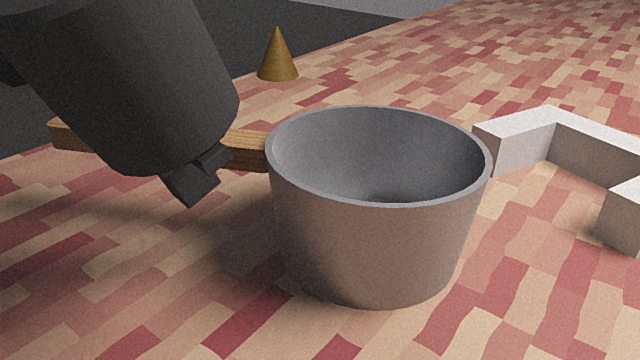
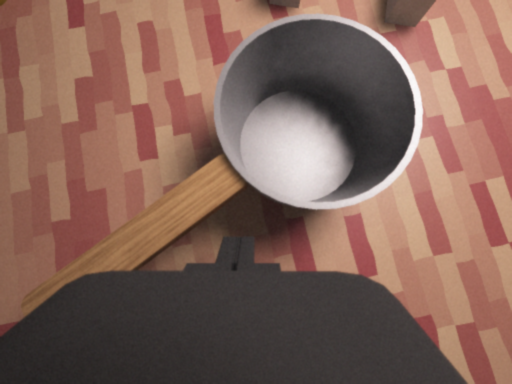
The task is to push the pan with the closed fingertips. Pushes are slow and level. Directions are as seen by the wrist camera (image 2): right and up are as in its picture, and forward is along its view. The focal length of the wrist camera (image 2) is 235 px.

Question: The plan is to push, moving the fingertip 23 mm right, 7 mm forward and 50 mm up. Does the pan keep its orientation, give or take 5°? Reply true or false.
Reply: true
